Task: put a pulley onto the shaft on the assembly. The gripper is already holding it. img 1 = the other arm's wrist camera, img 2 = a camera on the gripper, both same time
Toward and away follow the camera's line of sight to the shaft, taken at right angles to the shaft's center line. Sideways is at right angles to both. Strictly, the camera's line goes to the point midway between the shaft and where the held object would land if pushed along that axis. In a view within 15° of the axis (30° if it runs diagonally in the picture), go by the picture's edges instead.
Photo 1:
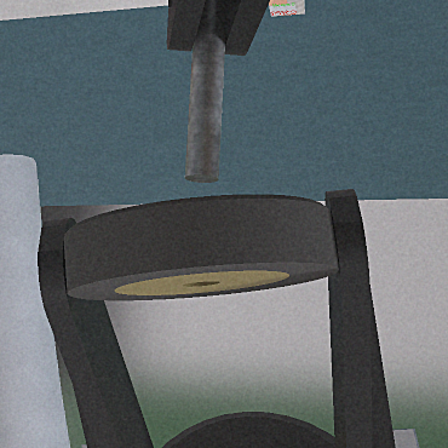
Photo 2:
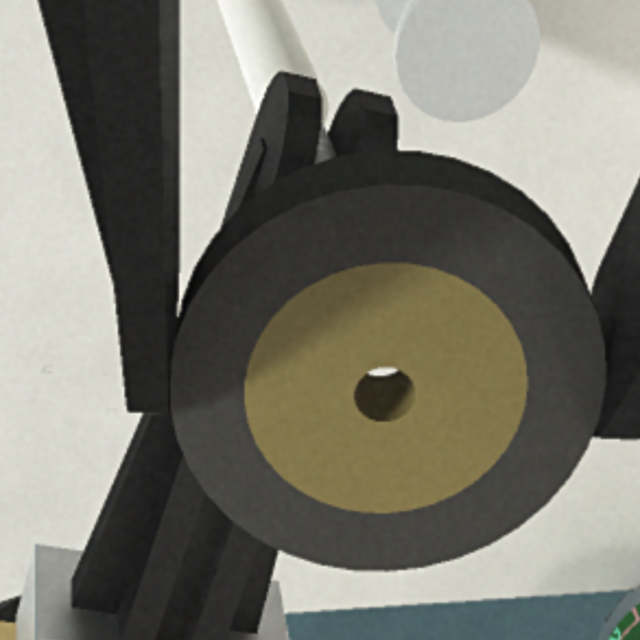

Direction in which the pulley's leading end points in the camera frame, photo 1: [-0.07, -0.96, 0.26]
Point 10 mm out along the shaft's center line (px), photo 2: (383, 333)
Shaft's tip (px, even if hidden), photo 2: (365, 287)
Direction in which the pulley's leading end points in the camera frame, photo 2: [0.06, -0.61, 0.79]
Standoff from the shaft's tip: 8.2 mm
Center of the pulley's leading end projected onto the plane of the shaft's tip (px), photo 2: (365, 312)
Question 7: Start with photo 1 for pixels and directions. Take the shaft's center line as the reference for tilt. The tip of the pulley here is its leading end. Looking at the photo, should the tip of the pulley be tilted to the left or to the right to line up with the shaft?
To the right.
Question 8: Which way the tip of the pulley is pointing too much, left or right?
It points too much to the left.
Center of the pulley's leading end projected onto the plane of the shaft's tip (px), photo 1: (197, 174)
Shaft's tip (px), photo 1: (201, 178)
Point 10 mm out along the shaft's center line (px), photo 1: (198, 238)
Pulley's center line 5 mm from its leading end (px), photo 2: (382, 372)
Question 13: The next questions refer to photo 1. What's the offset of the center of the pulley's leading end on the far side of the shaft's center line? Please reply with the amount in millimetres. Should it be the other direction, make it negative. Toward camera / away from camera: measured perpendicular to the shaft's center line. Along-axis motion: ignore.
-2.8
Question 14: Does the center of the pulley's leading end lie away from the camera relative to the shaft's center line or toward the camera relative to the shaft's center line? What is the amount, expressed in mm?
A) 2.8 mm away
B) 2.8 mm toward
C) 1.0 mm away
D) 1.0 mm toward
B
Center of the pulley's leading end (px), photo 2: (380, 349)
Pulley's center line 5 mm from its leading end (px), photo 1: (198, 255)
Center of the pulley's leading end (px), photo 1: (194, 223)
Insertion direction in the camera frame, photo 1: [0.09, -0.96, 0.25]
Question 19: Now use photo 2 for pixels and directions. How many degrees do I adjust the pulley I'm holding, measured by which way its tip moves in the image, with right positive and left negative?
-7°
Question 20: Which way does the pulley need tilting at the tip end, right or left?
Left
